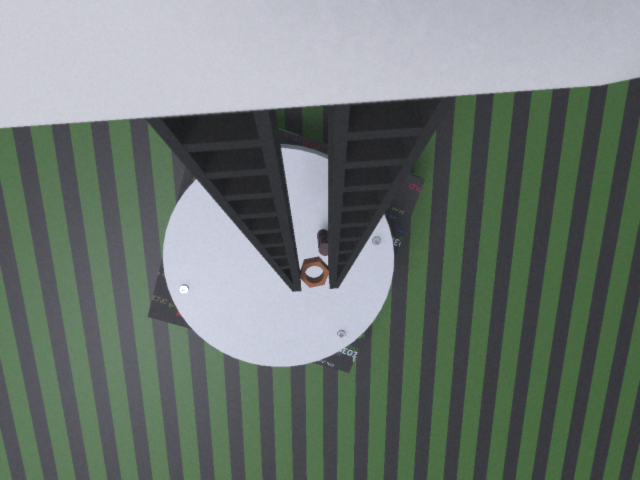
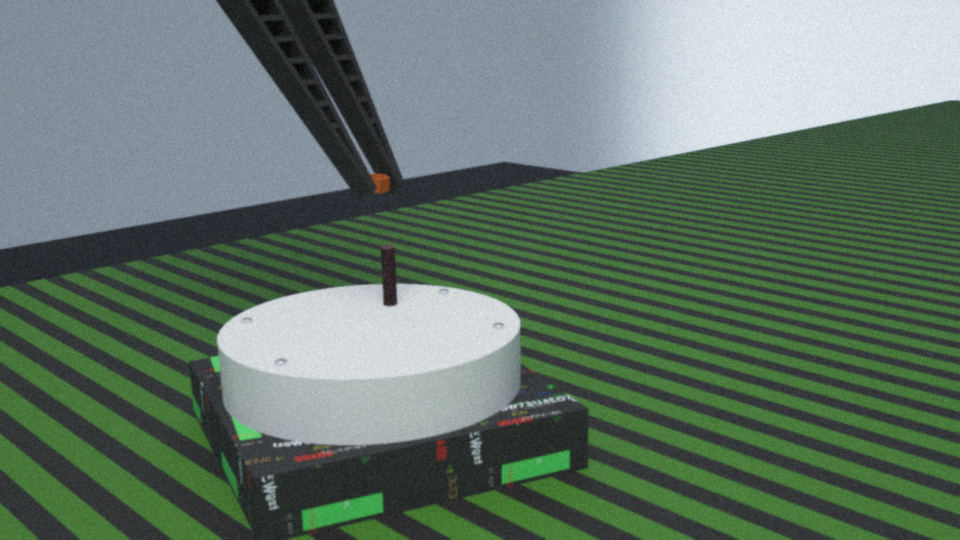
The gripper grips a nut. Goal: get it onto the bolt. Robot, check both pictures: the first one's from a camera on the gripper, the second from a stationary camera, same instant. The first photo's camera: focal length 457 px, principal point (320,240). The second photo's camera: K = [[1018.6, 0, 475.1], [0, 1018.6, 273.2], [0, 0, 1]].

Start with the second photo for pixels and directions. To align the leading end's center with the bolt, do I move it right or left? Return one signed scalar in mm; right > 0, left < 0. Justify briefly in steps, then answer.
Leading end at (374,190), bolt at (387,246)
Gap along the axis ≈ 22.9 mm
Pushed straight on, it lands at (377,249)
Its miss has a component of 10.0 px left
Scale that way ≈ 2.61 px/mm
Offset = 10.0 / 2.61 = 3.8 mm
Answer: 3.8
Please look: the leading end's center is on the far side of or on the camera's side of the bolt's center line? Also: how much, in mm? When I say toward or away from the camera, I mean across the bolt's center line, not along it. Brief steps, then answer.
The second photo: leading end at (374,190), bolt at (387,246)
The first photo: leading end at (314,269), bolt at (325,249)
Let g be the gap along the axis, d the offset away from the second photo's camera, and s the offset to the right in the second photo
s ≈ -3.8 mm
In the second photo it looks 21.4 mm out along the axis: 0.97 g + 0.23 d = 21.4
In the first photo it looks 6.5 mm out along the axis: 0.3 g - 0.67 d + 0.68 s = 6.5
Solving: g = 22.9 mm, d = -3.3 mm
Answer: camera's side, 3.3 mm
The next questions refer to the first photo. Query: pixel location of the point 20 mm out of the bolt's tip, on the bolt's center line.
(327,265)
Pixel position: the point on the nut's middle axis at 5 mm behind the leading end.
(314,274)
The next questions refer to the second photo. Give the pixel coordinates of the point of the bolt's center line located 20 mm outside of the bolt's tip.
(385,195)
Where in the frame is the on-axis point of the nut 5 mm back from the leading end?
(375,177)
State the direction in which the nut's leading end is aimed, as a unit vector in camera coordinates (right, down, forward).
[-0.04, 0.95, 0.31]
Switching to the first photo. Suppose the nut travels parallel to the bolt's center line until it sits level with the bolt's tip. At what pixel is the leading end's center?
(312,250)
